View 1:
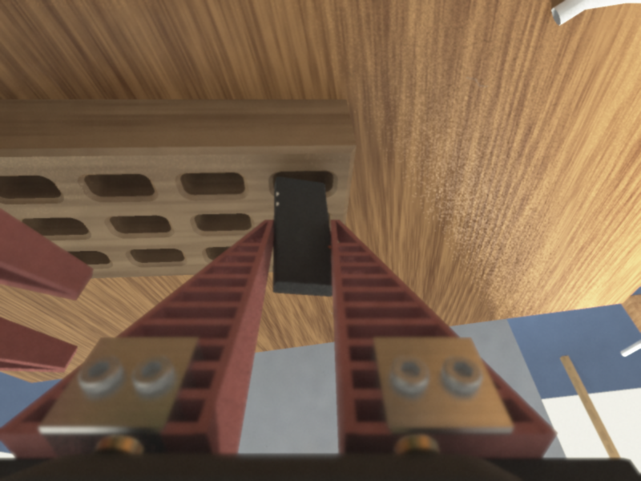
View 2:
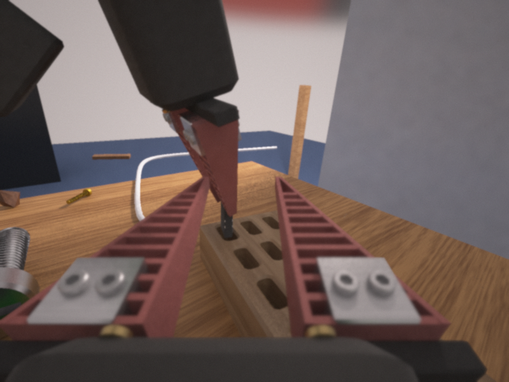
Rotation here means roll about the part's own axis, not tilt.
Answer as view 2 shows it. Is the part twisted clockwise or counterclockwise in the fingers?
clockwise
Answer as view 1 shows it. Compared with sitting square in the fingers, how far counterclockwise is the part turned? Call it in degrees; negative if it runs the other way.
-14.0
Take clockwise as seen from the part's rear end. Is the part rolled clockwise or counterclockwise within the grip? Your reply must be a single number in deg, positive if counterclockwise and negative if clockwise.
-14.0
